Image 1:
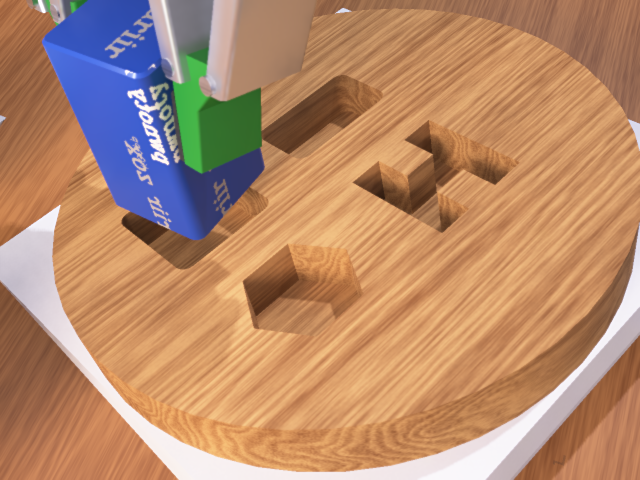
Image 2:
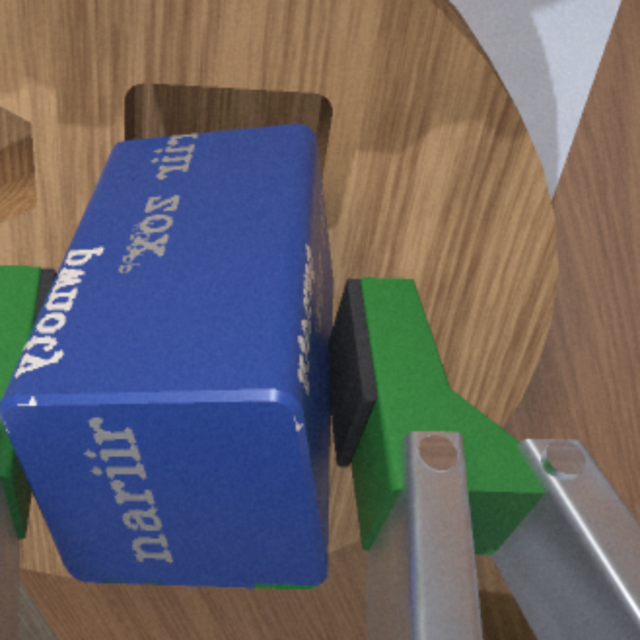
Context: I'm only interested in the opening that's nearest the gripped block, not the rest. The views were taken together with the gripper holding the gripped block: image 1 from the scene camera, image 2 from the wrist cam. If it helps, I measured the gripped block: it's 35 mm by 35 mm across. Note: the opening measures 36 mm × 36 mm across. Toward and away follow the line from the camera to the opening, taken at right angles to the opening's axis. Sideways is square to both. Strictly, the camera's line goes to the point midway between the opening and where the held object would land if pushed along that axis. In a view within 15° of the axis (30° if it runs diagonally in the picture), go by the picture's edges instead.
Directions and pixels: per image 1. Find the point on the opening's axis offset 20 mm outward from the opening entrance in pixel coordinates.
(174, 164)
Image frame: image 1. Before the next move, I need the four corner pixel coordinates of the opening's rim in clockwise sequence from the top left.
(116, 220), (203, 157), (273, 202), (183, 273)
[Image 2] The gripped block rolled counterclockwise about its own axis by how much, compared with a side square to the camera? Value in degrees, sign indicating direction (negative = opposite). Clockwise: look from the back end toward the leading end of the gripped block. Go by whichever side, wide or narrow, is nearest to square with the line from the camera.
19
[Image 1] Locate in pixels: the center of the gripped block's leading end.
(190, 185)
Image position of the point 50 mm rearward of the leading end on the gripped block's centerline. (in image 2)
(182, 433)
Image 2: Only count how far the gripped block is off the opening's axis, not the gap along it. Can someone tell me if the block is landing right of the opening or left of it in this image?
It's landing right of it.
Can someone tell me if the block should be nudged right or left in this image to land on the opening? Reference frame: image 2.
It should be nudged left.
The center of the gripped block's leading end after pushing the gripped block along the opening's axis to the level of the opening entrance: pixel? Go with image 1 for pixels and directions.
(199, 205)
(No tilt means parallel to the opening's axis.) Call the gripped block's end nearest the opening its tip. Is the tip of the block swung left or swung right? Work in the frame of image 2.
It's swung right.
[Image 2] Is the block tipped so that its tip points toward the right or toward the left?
Its tip points toward the right.
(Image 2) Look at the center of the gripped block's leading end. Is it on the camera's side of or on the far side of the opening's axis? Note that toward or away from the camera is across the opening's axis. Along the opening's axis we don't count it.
Far side
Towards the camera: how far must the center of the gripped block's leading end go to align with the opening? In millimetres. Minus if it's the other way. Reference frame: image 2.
2.7
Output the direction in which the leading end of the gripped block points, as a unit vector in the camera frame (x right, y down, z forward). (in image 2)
[0.16, -0.58, 0.80]
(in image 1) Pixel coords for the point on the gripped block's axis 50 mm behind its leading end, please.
(145, 53)
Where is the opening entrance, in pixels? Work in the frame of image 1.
(194, 211)
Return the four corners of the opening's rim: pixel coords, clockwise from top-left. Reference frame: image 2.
(124, 81), (335, 94), (309, 263), (124, 251)
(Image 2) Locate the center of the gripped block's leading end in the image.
(225, 218)
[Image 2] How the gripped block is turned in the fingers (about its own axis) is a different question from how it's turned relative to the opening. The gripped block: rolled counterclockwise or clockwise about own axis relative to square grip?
Counterclockwise
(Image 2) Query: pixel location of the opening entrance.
(222, 178)
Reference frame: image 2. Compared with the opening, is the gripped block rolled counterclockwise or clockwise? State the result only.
Counterclockwise
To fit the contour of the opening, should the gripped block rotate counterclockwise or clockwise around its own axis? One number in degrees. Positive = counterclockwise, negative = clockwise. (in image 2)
-13
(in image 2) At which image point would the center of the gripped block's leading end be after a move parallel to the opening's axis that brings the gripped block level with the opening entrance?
(226, 191)
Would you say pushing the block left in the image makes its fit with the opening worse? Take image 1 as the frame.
No
